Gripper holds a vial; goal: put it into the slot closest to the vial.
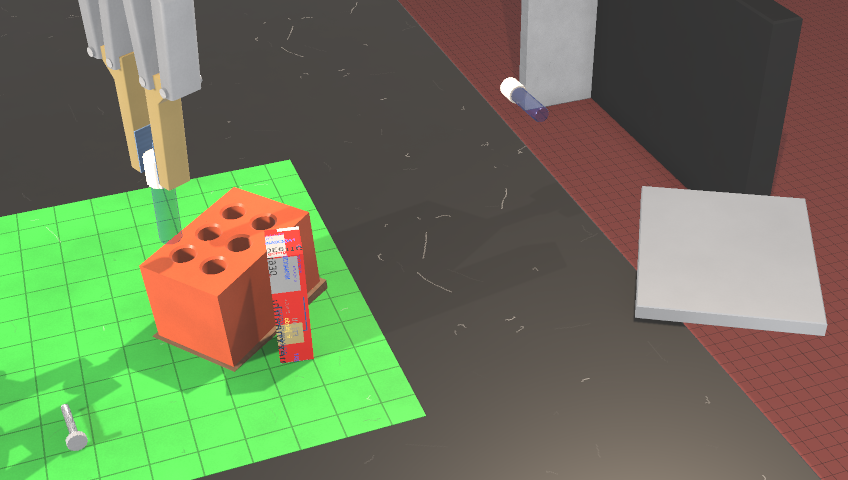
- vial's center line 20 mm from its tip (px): [165, 205]
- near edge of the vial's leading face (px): [172, 244]
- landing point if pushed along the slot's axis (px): [176, 257]
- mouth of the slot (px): [183, 253]
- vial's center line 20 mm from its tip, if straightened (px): [162, 206]

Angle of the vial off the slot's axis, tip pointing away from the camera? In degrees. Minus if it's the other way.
0

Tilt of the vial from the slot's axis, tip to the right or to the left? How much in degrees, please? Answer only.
4° left

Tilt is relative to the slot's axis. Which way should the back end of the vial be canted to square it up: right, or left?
It should be canted left.
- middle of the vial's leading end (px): [171, 238]
